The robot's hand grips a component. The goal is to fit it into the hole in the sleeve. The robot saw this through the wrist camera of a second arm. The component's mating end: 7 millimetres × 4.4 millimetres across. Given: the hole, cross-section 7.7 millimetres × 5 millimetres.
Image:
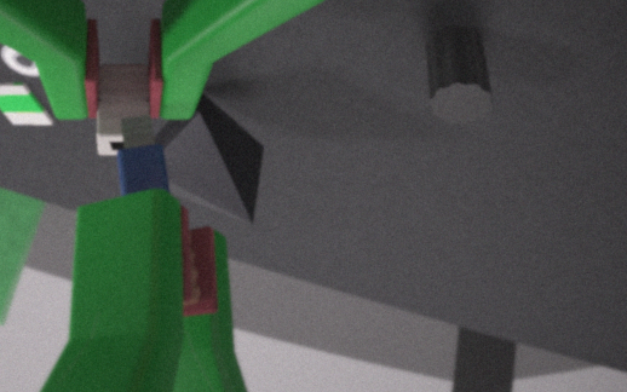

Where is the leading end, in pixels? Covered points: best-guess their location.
(136, 121)

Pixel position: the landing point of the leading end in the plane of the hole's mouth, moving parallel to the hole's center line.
(136, 116)

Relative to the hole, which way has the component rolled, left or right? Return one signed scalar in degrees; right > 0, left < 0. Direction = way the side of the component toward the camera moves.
-7

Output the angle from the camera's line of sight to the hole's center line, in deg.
61°

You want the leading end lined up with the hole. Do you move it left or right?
Left

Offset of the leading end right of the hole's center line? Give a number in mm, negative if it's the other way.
3.1

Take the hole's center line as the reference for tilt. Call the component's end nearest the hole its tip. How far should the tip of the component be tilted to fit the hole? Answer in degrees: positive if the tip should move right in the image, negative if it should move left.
+6°

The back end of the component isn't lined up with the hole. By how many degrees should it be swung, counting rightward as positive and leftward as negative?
-6°

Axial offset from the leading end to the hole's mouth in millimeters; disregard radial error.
1.2 mm

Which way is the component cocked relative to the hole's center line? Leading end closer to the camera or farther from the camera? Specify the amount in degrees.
0°

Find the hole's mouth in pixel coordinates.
(123, 146)

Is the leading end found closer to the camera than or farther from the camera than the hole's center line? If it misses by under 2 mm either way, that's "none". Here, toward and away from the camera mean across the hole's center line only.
Closer

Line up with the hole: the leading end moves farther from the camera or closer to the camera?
Farther
